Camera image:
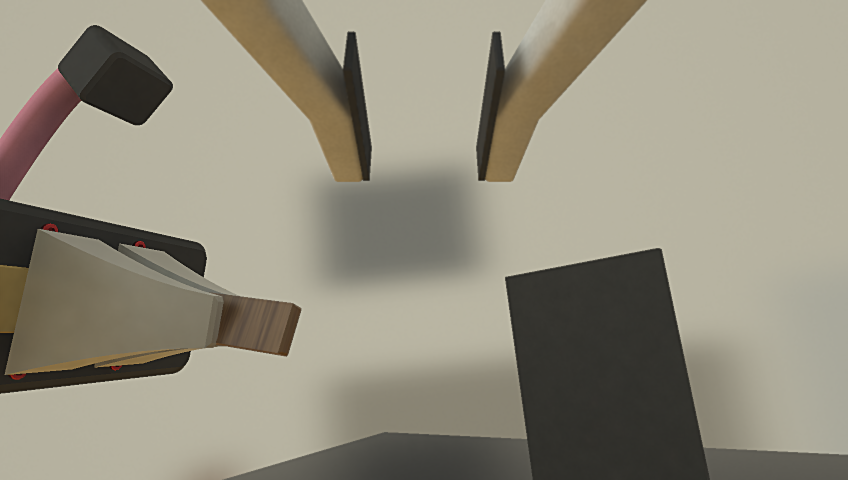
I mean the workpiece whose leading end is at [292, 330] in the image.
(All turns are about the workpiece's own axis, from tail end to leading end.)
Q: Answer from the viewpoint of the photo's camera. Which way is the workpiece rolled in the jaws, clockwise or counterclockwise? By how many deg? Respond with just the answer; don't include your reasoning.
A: clockwise, 15°

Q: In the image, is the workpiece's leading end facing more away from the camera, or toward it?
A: toward

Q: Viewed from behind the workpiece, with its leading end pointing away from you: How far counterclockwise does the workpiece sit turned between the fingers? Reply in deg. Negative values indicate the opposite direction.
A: +15

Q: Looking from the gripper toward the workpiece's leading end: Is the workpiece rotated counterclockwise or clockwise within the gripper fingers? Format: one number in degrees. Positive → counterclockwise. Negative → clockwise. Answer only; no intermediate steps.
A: +15

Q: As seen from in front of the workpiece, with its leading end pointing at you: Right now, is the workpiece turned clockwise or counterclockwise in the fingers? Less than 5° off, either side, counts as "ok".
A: clockwise
